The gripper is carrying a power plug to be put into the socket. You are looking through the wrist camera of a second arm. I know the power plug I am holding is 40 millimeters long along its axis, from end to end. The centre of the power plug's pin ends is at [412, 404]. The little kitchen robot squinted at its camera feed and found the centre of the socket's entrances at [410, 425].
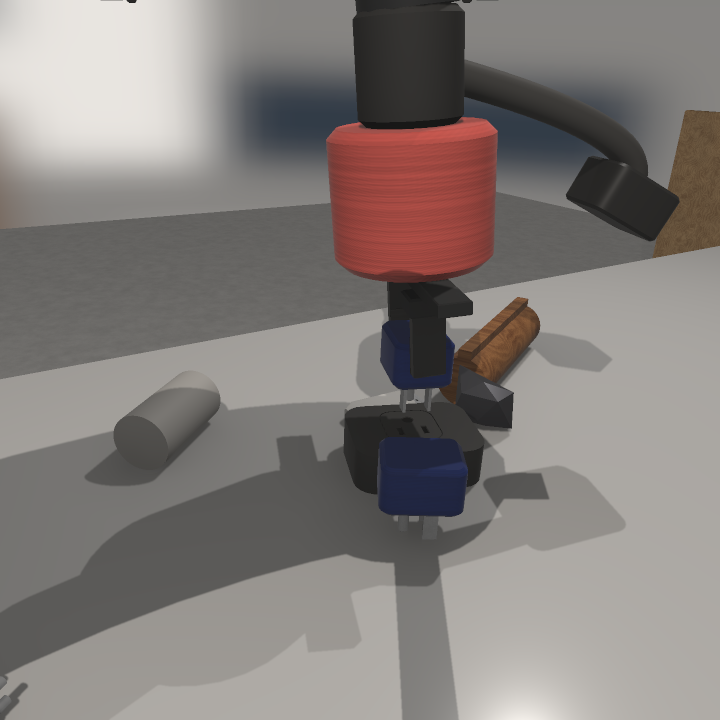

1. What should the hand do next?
It's lined up and straight, so push it straight in.
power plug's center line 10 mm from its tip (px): [413, 386]
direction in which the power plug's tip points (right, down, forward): [-0.04, 0.92, 0.40]
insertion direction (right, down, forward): [-0.04, 0.92, 0.40]
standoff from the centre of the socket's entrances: 12.0 mm
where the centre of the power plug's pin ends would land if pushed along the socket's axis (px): [410, 425]
